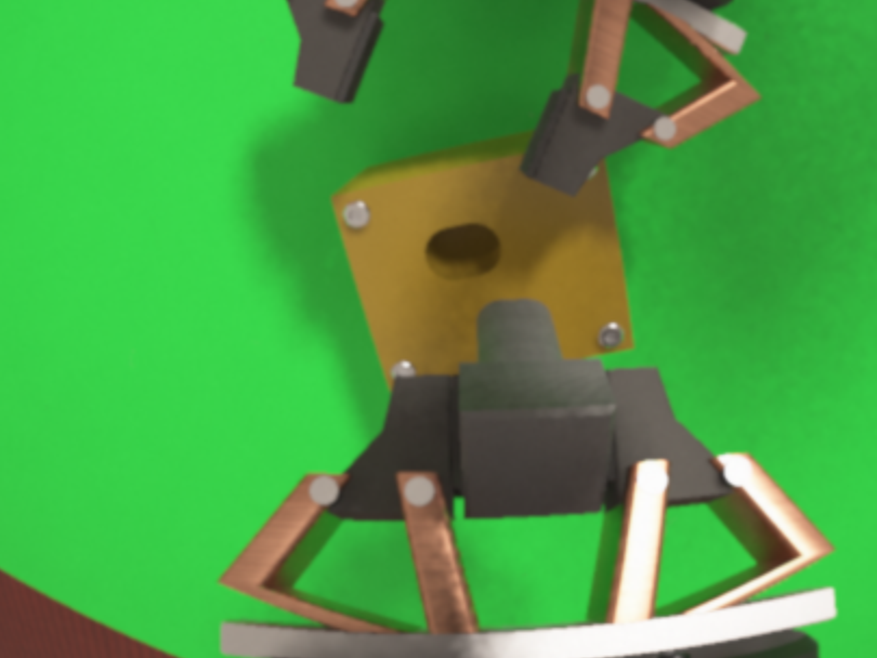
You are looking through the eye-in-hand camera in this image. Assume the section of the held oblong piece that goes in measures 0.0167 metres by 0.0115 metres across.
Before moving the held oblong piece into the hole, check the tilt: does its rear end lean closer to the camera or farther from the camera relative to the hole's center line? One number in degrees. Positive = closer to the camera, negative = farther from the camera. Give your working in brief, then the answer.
Tip at [514, 322]
30 mm back along its center line: [526, 404]
If it were straight, that would be at [514, 392]
The difference has a component of 11.5 px farther from the camera
At about 4.83 px/mm, that's 11.5 / 4.83 = 2.4 mm
Its rear end leans asin(2.4 / 30) = 5° that way, so its tip points closer to the camera
Answer: -5
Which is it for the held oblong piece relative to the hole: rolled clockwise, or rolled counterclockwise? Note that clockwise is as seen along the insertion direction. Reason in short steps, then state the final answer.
Across its tip, its midline runs from [476, 323] to [551, 321]
Matched to the hole, that would run from [477, 330] to [550, 314]
So it's rolled about 12° clockwise
Answer: clockwise
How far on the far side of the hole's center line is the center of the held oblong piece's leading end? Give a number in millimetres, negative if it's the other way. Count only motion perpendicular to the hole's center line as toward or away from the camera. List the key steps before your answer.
Tip at [514, 322], hole at [462, 252]
Gap along the axis ≈ 18.8 mm
Pushed straight in, it lands at [514, 291]
Its miss has a component of 33.7 px farther from the camera
Scale that way ≈ 3.86 px/mm
Offset = 33.7 / 3.86 = 8.7 mm
Answer: 8.7
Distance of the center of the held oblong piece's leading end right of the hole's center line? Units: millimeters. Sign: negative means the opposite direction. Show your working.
Tip at [514, 322], hole at [462, 252]
Gap along the axis ≈ 18.8 mm
Pushed straight in, it lands at [514, 291]
Its miss has a component of 54.9 px right
Scale that way ≈ 4.1 px/mm
Offset = 54.9 / 4.1 = 13.4 mm
Answer: 13.4
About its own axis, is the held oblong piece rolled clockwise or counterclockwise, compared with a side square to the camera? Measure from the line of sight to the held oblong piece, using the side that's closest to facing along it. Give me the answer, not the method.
clockwise
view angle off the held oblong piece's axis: 30°
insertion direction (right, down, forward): [0.07, -0.35, 0.93]
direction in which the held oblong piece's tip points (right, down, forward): [-0.01, -0.43, 0.90]
